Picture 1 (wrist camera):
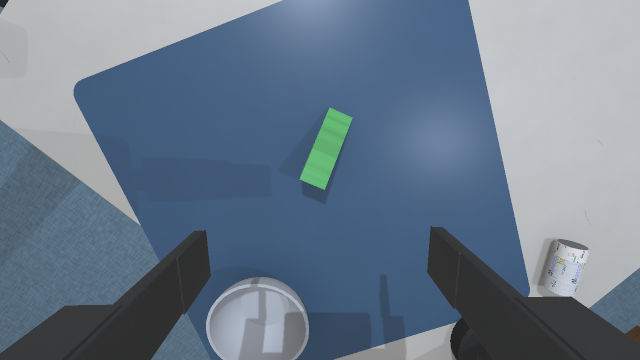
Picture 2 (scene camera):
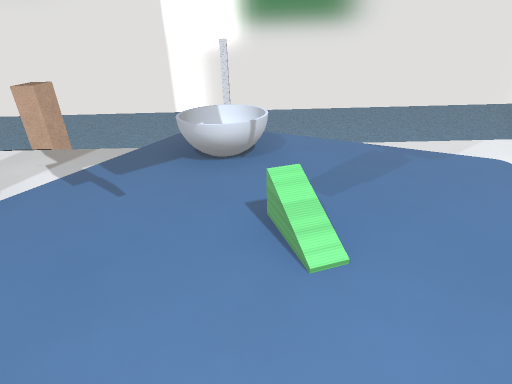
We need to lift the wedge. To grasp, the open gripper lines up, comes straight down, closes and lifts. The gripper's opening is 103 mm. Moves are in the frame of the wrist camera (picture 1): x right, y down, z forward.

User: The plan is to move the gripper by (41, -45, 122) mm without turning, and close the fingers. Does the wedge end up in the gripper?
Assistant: No

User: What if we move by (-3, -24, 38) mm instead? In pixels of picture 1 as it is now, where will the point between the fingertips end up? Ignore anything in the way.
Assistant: (314, 196)

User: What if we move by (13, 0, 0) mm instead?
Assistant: (347, 251)

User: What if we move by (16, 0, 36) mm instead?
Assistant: (346, 236)

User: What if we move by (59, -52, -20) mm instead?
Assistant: (467, 134)
